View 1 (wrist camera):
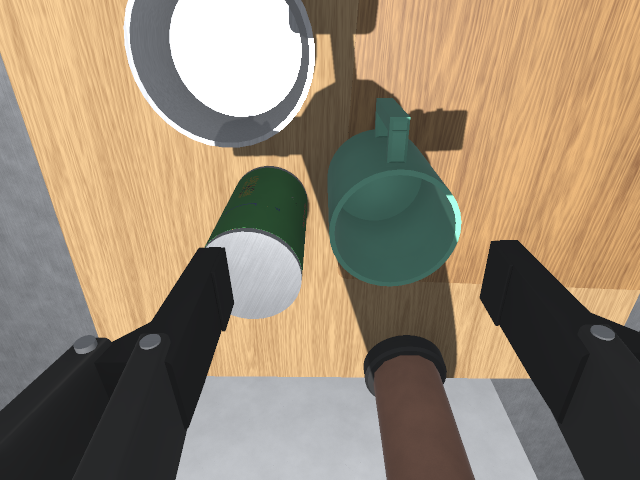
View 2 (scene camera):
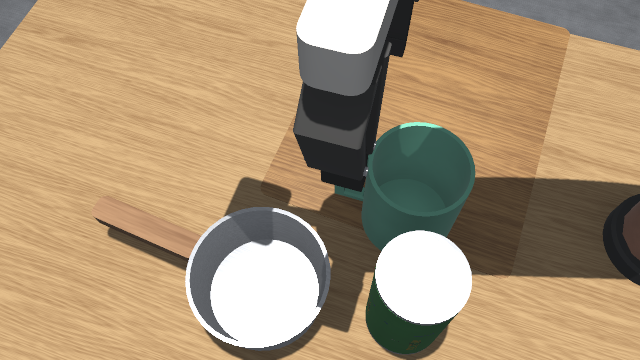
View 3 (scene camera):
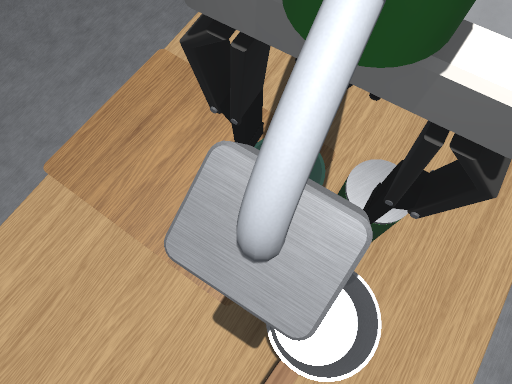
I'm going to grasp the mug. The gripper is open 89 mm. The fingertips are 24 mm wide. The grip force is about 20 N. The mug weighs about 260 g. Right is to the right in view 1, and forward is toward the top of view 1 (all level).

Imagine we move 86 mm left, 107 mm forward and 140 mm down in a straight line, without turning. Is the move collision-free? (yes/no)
yes
